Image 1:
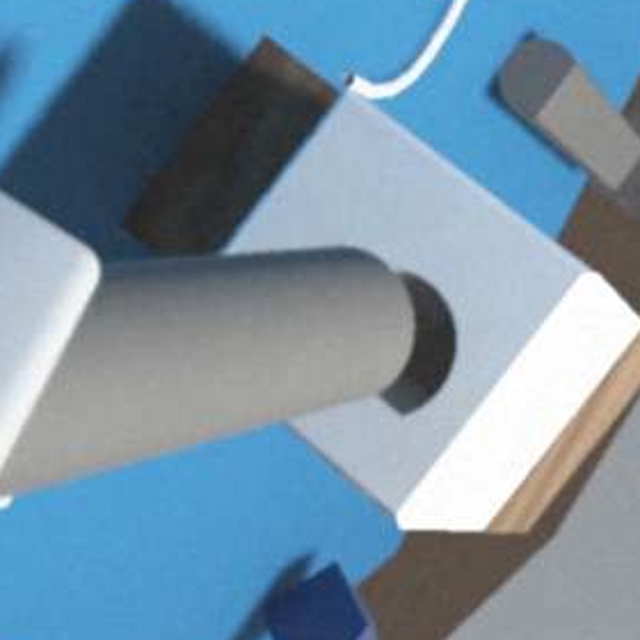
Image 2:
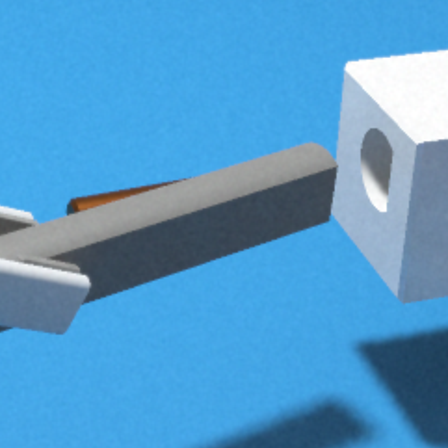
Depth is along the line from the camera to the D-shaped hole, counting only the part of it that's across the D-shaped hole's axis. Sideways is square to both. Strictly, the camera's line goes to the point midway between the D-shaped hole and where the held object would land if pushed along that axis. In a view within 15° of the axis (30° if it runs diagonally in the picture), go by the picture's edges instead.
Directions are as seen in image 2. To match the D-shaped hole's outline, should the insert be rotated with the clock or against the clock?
against
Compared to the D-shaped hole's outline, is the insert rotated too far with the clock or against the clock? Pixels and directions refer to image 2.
with
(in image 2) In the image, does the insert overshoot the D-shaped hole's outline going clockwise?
Yes.
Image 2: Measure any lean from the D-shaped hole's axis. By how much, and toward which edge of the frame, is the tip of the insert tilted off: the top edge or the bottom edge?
8° toward the top edge
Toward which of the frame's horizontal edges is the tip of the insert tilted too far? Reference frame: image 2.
Toward the top edge
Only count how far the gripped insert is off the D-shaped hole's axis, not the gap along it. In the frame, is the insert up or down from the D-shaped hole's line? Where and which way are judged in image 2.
It's down from the line in the frame.
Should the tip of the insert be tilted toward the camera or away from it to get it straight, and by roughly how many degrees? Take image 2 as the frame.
Toward the camera, 12°
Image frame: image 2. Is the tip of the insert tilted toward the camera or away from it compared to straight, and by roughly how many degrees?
Away from the camera, 12°
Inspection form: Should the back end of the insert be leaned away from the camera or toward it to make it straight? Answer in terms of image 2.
The back end should be leaned 12° away from the camera.
